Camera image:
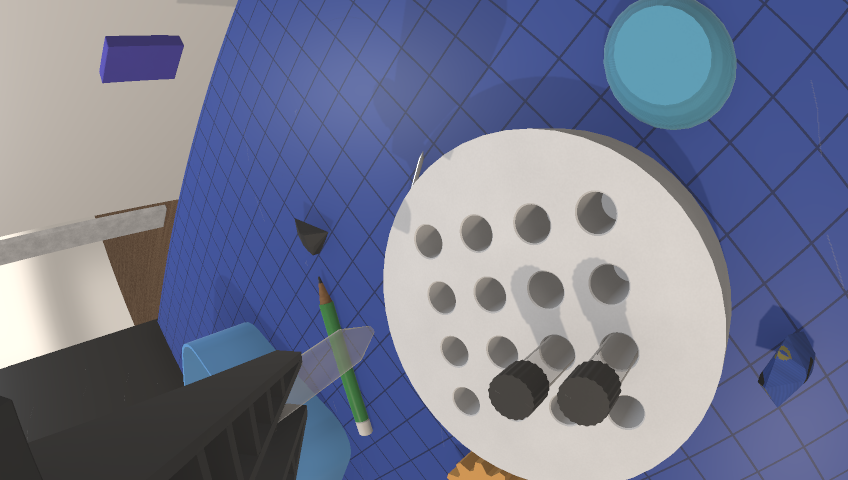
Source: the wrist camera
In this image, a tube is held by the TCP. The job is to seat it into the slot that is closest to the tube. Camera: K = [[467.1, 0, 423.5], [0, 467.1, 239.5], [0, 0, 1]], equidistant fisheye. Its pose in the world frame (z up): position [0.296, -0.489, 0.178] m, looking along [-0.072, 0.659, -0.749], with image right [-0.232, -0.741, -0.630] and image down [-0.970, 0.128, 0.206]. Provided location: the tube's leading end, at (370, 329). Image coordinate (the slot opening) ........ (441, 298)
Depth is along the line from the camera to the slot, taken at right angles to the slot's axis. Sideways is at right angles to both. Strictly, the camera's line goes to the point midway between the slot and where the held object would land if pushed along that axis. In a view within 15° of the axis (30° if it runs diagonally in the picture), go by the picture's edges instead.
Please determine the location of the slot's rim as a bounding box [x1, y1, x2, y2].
[428, 282, 454, 313]

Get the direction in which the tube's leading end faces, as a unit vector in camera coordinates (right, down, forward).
[0.57, -0.34, 0.75]

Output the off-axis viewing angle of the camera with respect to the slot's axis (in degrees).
42°

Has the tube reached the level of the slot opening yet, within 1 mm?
no

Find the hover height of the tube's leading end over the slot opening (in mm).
40.9 mm

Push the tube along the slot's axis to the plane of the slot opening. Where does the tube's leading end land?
(438, 297)

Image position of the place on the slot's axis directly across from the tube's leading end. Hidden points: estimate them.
(373, 331)

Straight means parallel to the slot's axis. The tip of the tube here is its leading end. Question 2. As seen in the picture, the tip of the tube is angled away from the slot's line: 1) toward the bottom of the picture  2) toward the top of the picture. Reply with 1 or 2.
2

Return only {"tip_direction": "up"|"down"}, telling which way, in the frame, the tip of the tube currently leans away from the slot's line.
{"tip_direction": "up"}

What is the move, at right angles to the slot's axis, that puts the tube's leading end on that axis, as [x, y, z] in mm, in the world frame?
[-0.4, -1.6, 0.0]

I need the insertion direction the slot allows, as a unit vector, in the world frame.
[0.00, 0.00, -1.00]

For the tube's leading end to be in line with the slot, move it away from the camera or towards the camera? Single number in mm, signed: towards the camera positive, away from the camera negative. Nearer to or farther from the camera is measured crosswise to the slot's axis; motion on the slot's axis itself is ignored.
1.4

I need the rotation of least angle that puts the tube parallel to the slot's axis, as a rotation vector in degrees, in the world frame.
[-1, 8, 0]
